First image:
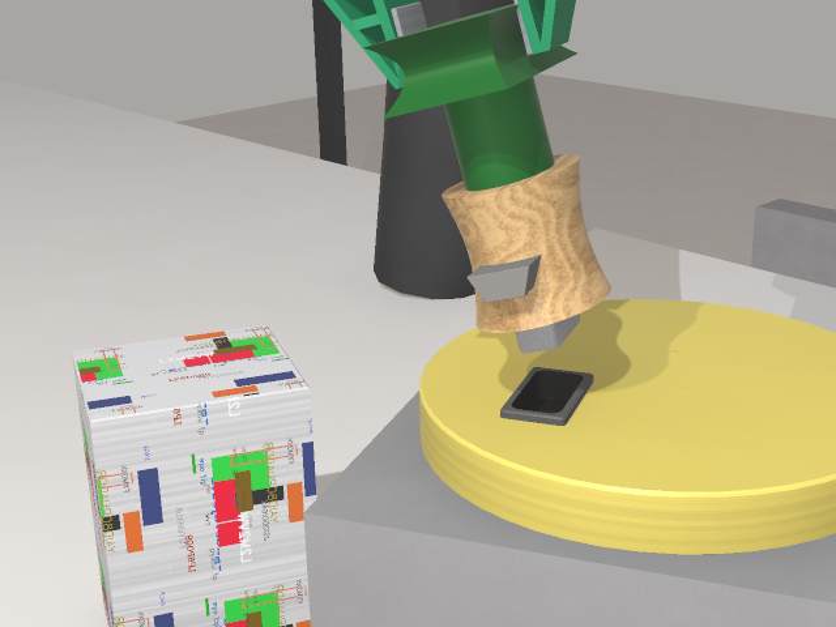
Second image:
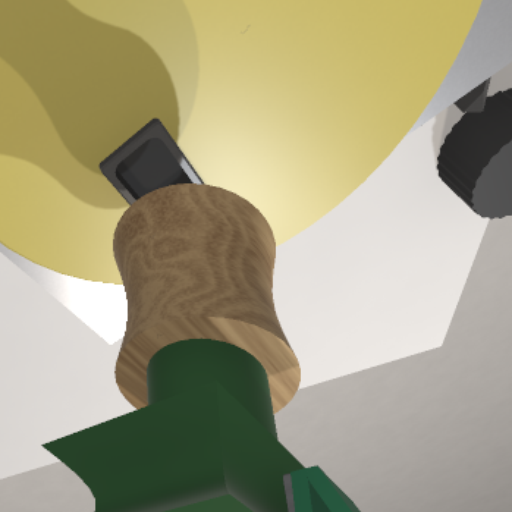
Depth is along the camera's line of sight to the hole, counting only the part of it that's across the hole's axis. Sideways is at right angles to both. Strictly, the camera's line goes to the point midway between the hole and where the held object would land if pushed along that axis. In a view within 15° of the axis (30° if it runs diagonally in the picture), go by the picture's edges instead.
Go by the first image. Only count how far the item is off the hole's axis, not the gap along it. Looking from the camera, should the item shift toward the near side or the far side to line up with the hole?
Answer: Far side
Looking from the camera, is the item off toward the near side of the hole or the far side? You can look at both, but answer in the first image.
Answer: Near side
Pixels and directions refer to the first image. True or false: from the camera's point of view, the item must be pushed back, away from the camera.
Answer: True
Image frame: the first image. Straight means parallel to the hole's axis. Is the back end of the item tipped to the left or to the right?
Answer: left
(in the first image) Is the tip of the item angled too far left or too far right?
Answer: Too far right
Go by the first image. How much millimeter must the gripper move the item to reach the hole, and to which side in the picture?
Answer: 0.6 mm to the left
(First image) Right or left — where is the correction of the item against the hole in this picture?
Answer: Left
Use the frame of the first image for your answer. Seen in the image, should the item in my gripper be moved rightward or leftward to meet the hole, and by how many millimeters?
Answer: Leftward, 0.6 mm
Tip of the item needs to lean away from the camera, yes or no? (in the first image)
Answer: Yes
